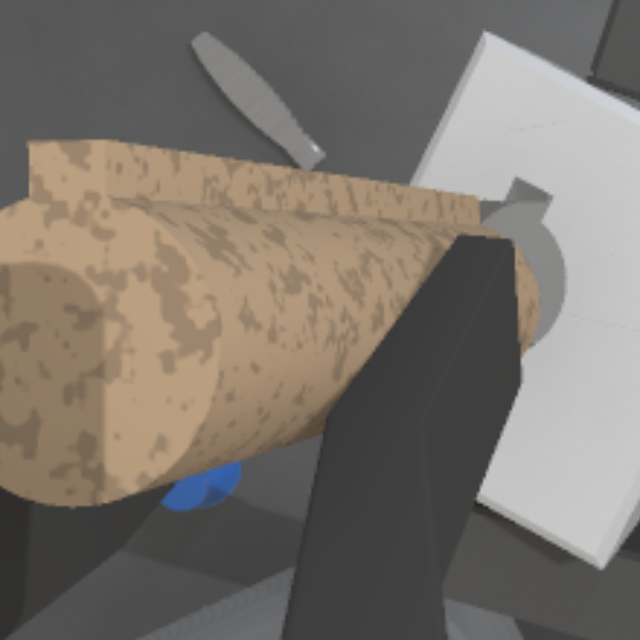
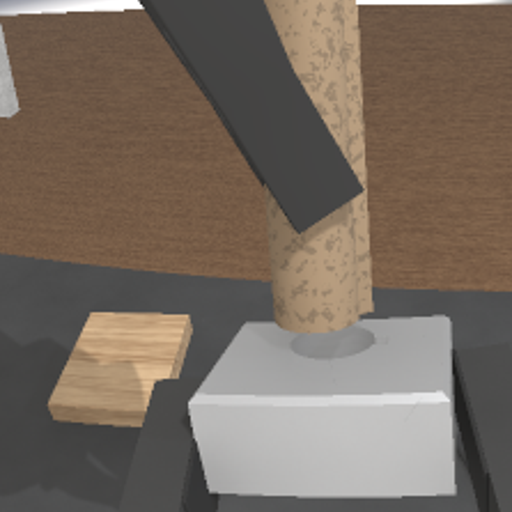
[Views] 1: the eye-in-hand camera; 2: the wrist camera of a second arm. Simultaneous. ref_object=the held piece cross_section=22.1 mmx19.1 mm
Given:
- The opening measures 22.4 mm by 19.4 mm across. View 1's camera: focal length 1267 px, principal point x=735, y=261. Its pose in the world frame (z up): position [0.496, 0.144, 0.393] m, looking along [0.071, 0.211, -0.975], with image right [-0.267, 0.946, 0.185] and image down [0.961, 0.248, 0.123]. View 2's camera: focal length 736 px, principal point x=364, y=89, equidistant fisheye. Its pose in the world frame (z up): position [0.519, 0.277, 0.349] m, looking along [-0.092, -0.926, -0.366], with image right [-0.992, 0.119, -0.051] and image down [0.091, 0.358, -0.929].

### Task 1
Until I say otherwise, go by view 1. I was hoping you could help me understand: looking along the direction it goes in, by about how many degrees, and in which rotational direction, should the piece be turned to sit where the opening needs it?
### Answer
28° clockwise

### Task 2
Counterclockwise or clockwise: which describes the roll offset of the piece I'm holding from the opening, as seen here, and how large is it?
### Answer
Counterclockwise, 28°.

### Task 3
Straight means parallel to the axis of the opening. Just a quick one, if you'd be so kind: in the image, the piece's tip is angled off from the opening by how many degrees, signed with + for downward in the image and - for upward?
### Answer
+2°

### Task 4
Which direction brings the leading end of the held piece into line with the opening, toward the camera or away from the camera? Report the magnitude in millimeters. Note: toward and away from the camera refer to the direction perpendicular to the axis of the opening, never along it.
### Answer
toward, 2.0 mm

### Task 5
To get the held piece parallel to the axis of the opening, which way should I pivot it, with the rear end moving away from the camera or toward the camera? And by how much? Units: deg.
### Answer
away, 1 degree

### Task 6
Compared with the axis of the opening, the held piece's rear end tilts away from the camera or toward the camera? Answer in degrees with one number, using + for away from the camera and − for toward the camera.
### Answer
-1
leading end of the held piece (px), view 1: x=460, y=304
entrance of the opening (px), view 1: x=488, y=279
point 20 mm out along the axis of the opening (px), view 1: x=429, y=290
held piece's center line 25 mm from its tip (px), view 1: x=375, y=314
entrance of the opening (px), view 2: x=332, y=341
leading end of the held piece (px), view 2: x=317, y=317
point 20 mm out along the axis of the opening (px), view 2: x=323, y=258
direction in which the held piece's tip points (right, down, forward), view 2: [0.05, 1.00, 0.05]
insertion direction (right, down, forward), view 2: [0.09, 0.99, 0.06]
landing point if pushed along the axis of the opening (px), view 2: x=319, y=341
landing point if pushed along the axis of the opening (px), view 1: x=476, y=301

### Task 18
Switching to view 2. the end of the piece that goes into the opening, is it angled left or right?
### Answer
left

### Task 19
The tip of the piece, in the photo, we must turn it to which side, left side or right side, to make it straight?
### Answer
right
